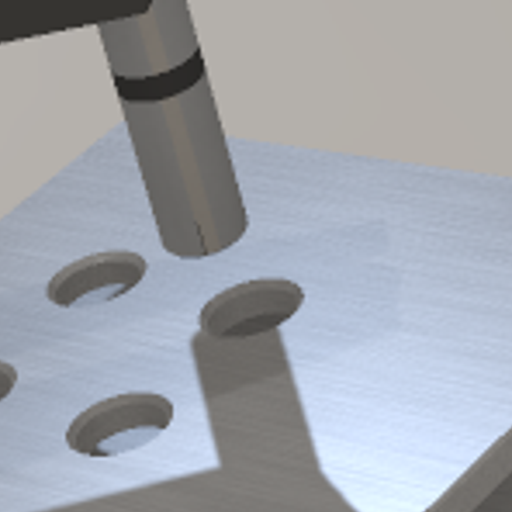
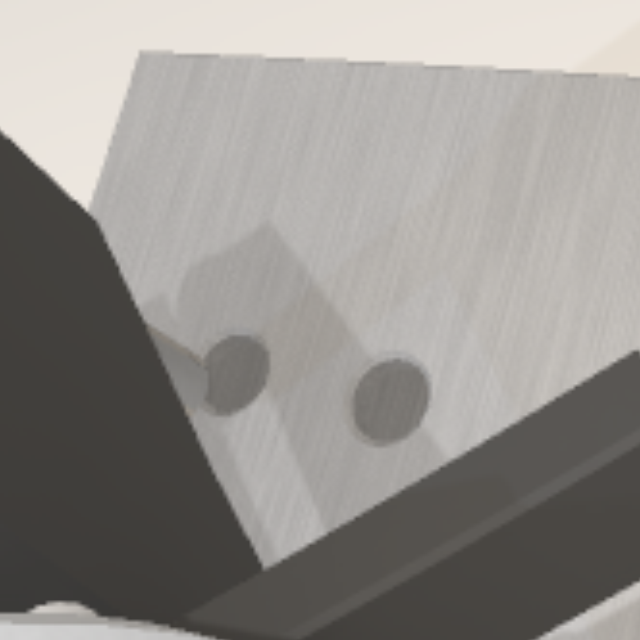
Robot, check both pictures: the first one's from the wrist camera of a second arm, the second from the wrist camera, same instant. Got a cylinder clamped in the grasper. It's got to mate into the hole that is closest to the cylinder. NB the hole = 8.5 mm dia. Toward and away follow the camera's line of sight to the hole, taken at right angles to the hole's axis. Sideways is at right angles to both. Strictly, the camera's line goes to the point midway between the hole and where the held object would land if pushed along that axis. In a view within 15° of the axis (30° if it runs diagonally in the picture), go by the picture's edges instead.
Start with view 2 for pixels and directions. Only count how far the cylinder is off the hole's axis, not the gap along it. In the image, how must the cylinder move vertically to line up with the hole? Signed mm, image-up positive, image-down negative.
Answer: +4.3 mm
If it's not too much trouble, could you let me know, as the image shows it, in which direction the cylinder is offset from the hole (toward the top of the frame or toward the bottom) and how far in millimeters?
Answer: Toward the bottom of the frame, 4.3 mm
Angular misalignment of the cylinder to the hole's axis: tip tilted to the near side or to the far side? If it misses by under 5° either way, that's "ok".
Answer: ok
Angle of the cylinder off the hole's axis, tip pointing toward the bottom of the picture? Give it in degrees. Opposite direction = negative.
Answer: 1
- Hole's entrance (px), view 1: [251, 307]
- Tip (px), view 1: [205, 235]
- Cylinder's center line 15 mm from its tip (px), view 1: [164, 92]
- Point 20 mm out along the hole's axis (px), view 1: [195, 115]
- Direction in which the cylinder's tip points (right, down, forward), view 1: [0.27, 0.76, 0.59]
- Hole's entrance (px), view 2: [229, 371]
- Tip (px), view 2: [176, 388]
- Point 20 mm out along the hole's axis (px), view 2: [120, 308]
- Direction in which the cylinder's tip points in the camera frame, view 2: [0.58, 0.36, 0.73]
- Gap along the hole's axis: 6.4 mm
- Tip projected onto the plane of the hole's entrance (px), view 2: [210, 407]
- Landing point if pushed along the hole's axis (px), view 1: [223, 295]
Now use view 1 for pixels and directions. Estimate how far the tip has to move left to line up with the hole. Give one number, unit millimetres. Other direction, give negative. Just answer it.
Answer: -2.1
